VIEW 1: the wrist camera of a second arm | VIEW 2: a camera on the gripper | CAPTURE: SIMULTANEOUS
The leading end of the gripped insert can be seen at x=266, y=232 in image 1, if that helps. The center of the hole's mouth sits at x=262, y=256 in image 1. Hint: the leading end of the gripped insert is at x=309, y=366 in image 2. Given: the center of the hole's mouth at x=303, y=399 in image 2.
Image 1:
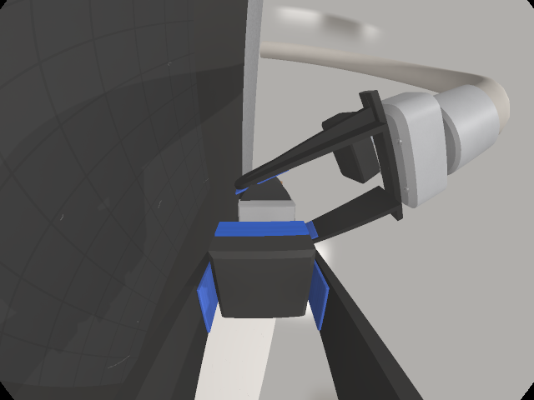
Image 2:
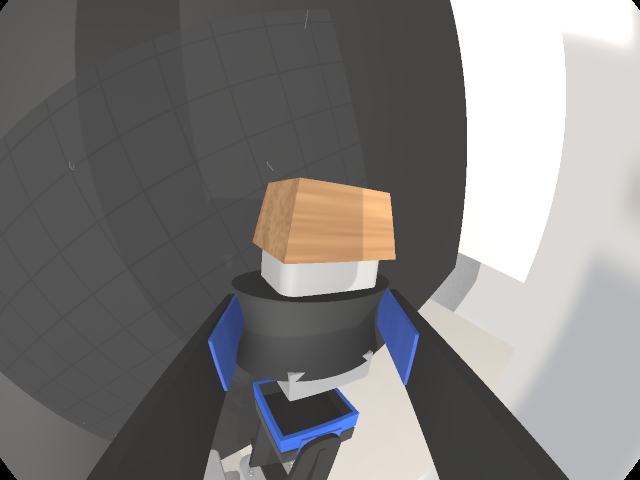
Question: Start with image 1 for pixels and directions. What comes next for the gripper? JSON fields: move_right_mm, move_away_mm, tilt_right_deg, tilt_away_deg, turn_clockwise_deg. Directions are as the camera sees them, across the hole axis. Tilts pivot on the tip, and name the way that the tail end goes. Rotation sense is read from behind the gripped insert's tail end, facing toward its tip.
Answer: {"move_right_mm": -2.9, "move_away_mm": -0.3, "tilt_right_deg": 3, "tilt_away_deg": -2, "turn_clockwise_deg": 1}
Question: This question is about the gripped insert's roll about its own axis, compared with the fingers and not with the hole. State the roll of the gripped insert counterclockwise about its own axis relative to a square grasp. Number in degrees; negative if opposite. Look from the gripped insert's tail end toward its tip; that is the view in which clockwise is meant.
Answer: 27
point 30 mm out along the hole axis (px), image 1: x=261, y=226
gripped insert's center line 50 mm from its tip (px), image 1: x=261, y=203
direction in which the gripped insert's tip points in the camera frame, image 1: [0.08, 0.28, -0.96]
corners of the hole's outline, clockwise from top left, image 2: x=258, y=384, x=318, y=370, x=353, y=411, x=283, y=436
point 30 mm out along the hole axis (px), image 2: x=306, y=350
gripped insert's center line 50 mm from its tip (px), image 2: x=322, y=240
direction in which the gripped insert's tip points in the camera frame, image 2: [-0.09, 0.99, 0.11]
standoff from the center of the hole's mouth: 24 mm
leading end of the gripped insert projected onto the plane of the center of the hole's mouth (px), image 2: x=306, y=403
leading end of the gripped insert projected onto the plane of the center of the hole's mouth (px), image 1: x=268, y=256
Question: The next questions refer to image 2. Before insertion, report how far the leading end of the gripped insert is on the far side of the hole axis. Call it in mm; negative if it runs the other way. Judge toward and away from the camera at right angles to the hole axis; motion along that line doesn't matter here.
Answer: -2
